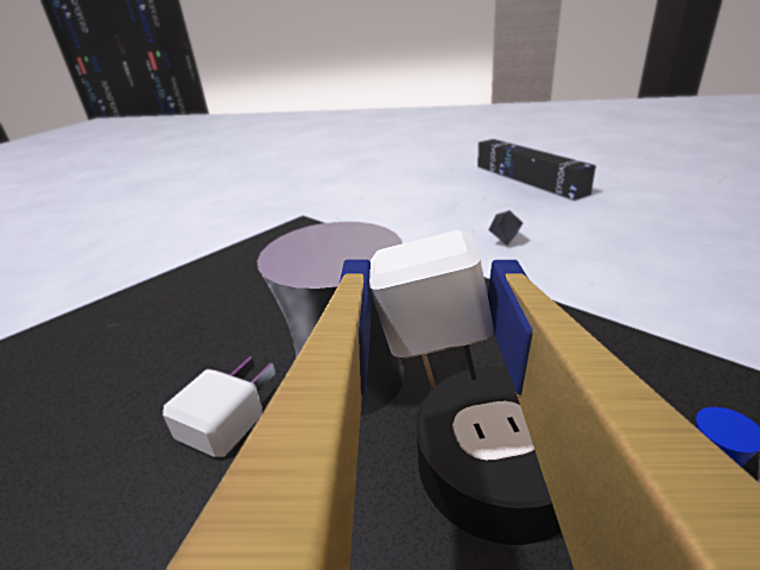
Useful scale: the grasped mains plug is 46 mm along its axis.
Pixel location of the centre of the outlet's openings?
(496, 427)
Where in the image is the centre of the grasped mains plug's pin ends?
(453, 377)
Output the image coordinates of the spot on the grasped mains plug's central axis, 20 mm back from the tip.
(439, 328)
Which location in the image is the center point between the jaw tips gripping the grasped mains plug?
(429, 286)
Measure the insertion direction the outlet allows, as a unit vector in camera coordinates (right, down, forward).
[0.07, 0.86, 0.51]
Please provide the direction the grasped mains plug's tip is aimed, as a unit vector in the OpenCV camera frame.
[0.27, 0.84, 0.47]
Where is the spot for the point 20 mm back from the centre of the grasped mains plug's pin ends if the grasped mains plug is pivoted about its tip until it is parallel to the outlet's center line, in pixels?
(453, 327)
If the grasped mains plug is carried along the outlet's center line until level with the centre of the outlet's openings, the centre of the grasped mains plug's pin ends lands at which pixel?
(452, 438)
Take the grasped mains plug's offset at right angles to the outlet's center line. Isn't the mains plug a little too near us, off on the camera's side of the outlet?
Yes
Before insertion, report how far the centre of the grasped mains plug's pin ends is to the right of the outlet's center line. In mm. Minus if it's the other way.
-14.9
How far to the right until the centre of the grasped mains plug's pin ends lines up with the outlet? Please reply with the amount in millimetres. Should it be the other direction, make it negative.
+14.9
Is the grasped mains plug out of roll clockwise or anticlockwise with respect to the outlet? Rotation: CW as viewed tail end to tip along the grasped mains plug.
clockwise
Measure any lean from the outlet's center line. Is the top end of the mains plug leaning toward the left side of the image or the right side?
Left side
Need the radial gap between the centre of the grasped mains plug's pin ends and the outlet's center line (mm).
16.4 mm
